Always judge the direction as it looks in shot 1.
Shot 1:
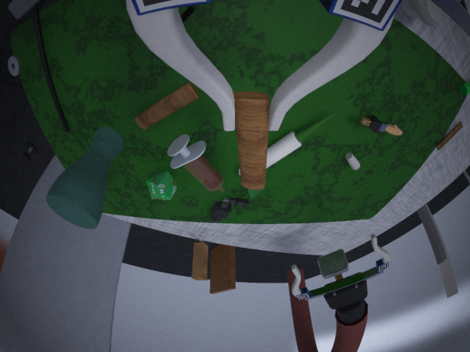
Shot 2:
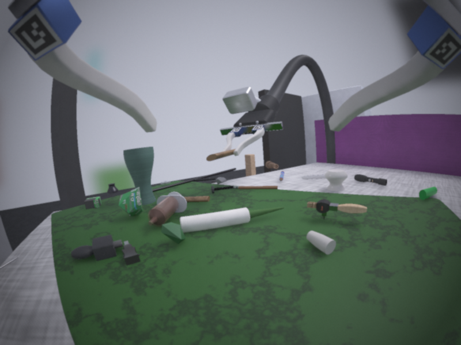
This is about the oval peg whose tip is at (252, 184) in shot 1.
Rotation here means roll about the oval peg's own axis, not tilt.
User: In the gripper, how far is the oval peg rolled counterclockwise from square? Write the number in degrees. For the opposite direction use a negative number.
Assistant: -15
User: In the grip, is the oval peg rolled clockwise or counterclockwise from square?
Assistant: Clockwise
